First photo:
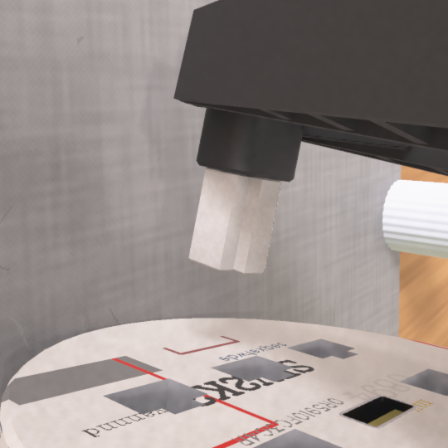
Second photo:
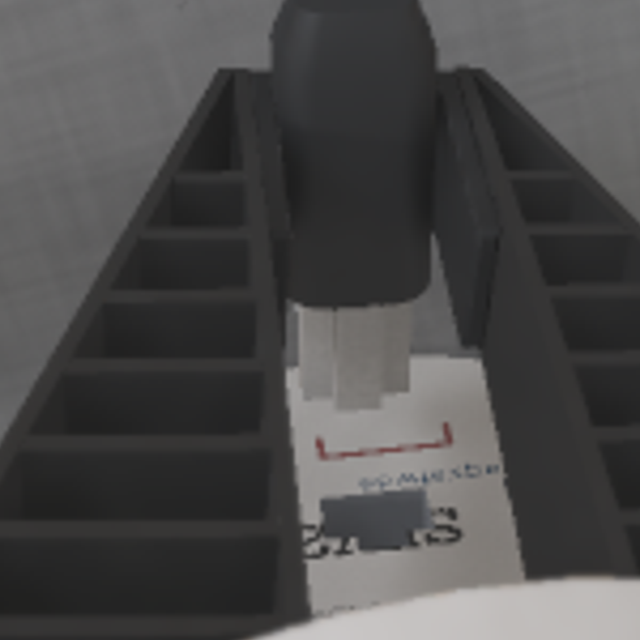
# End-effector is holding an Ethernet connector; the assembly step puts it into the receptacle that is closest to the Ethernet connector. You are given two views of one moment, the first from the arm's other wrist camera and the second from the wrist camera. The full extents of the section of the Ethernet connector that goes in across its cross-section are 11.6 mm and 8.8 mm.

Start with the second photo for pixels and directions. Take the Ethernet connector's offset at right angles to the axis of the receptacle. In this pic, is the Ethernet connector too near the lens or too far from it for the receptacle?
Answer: Too far
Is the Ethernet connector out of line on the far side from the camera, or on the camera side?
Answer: On the far side from the camera, 5.6 mm.
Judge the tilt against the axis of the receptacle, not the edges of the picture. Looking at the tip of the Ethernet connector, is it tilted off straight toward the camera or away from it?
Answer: Away
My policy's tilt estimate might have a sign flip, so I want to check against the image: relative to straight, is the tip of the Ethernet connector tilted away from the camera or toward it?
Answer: The tip is tilted away from the camera.
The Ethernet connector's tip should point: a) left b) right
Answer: b
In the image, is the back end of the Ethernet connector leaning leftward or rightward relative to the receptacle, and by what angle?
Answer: Rightward, 2°
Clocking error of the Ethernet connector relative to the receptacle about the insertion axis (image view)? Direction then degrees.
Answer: CW 2 deg
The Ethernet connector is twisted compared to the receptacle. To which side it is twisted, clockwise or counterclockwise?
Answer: Clockwise
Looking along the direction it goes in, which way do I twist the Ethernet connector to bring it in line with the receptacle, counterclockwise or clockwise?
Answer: Twist it 2° counterclockwise.
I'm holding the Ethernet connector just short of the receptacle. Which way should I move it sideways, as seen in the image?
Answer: Right.
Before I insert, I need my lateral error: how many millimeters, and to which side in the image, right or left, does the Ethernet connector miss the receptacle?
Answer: 2.2 mm, left
